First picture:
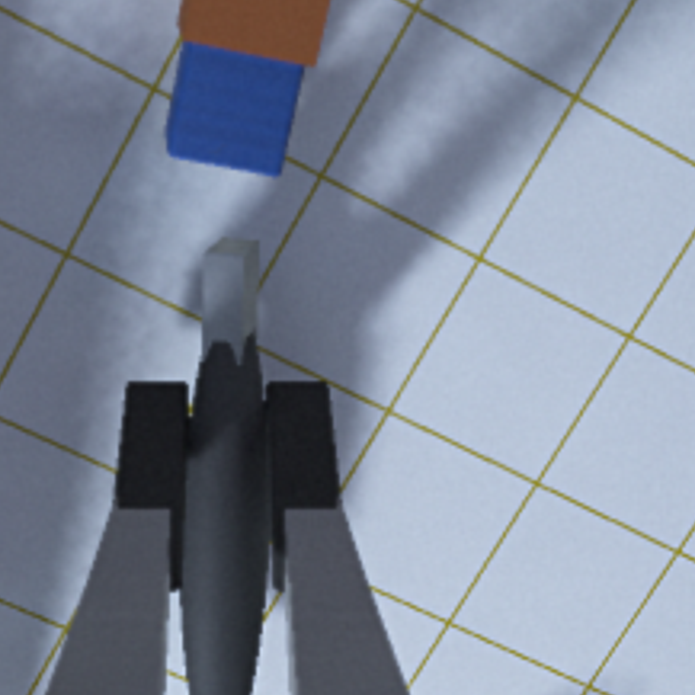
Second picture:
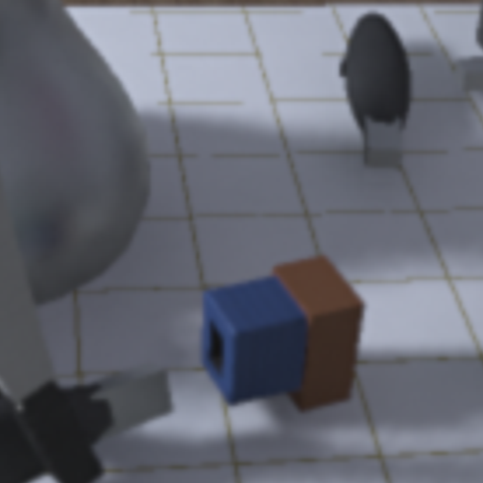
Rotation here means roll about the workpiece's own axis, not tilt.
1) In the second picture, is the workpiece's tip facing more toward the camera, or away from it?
away
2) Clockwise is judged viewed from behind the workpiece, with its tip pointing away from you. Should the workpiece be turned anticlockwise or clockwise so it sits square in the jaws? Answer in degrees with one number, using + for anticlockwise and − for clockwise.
-16
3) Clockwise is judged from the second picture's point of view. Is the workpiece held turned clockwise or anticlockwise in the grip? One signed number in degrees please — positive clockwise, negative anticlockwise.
-16
